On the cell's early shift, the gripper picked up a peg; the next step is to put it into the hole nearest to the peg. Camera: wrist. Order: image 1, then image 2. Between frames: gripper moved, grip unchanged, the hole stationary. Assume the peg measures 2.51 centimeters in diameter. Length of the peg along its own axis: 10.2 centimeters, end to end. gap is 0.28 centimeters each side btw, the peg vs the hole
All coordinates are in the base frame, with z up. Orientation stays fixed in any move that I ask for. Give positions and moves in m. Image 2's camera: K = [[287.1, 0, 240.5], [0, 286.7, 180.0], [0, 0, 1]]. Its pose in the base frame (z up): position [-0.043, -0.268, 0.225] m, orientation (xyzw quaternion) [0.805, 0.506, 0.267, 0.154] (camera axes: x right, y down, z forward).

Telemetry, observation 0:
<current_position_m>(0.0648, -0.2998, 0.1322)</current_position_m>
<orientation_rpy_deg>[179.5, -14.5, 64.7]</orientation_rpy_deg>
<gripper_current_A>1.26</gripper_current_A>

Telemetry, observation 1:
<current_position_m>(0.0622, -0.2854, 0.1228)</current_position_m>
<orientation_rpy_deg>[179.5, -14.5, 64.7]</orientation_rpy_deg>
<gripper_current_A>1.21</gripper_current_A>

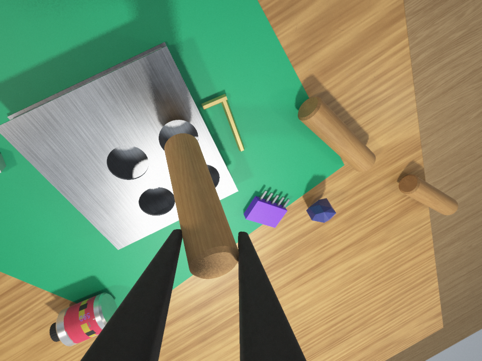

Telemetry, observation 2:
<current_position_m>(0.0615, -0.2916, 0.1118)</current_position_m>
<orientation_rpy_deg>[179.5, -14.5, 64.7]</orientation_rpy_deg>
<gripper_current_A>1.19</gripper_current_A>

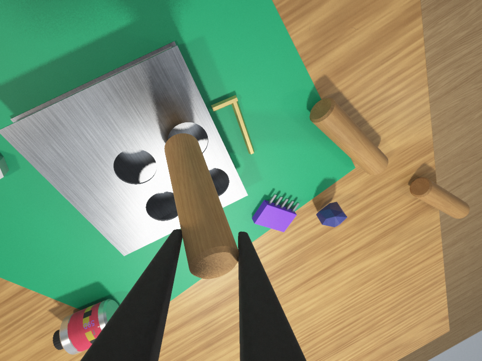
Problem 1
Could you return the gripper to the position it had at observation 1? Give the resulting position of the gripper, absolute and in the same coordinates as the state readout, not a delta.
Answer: (0.0622, -0.2854, 0.1228)
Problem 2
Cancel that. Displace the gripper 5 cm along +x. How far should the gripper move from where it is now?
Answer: (0.0500, 0.0000, 0.0000)
